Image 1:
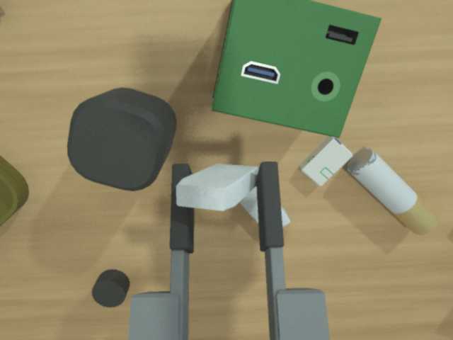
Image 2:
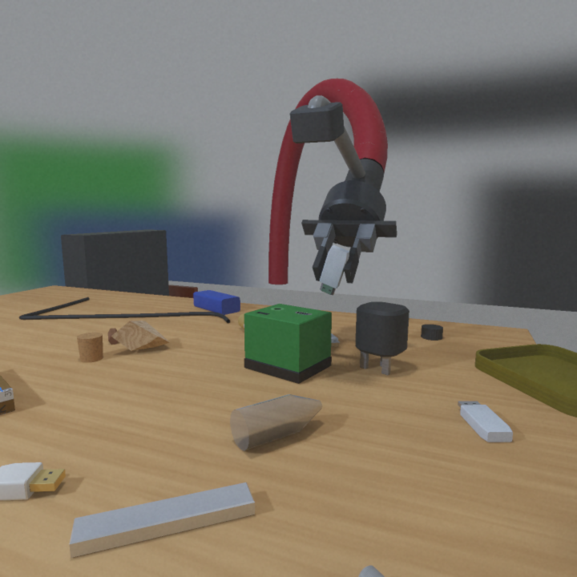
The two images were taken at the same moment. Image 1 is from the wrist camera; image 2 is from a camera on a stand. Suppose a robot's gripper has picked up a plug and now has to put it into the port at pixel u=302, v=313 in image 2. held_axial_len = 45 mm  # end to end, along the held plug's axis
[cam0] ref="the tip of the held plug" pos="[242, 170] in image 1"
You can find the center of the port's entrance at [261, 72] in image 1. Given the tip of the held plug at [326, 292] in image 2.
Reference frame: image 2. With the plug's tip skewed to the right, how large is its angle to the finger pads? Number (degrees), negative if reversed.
-19
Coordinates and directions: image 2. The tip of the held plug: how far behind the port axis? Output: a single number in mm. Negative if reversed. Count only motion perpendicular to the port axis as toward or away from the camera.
33.7
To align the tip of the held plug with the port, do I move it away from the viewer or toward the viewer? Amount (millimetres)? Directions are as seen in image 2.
toward, 33.7 mm
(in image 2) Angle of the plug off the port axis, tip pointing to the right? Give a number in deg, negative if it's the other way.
-15
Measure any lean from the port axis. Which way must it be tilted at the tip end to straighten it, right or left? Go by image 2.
right
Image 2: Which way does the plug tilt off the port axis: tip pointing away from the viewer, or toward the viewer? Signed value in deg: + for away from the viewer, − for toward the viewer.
16
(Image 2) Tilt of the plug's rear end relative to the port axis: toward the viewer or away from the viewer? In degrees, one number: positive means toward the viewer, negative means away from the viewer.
16
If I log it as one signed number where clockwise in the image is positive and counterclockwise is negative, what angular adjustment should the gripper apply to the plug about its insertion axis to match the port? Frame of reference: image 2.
14°
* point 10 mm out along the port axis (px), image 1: [264, 74]
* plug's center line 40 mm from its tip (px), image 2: [338, 254]
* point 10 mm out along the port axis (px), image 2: [303, 302]
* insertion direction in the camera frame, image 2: [0.00, 0.98, 0.18]
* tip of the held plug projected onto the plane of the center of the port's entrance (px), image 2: [326, 305]
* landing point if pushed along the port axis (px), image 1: [240, 160]
